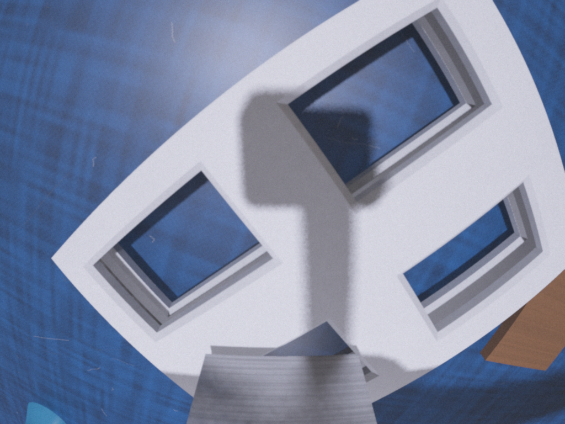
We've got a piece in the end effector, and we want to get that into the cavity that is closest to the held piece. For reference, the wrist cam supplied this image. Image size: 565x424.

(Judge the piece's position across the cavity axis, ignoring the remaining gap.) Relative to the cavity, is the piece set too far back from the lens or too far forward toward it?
Too far forward toward the lens, 4.7 mm.
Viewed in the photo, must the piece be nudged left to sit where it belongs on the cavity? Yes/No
No
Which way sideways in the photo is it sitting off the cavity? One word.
left
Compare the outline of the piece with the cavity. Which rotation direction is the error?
Clockwise
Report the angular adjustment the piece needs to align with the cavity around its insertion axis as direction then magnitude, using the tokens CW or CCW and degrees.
CCW 36
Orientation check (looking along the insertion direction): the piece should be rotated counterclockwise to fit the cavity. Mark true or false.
True
